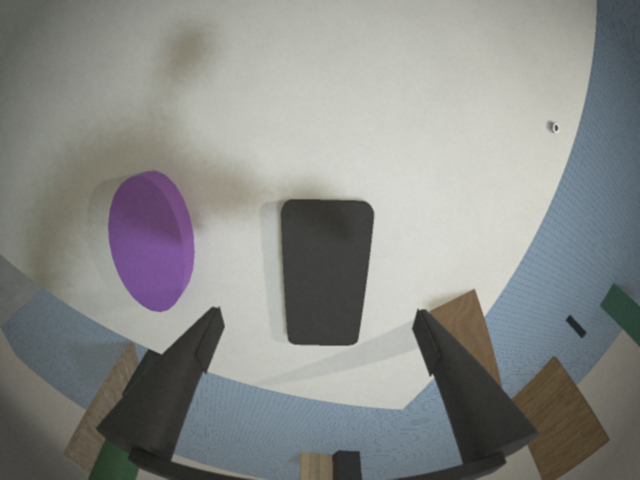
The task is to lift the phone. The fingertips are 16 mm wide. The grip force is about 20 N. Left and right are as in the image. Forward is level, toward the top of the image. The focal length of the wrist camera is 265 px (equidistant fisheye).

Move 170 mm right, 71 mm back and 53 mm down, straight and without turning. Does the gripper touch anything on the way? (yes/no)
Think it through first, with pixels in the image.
Path of the gripper's tip: (318, 321) to (488, 327)
Height above the table: 90 mm to 37 mm
Nothing is in the way.
Answer: no
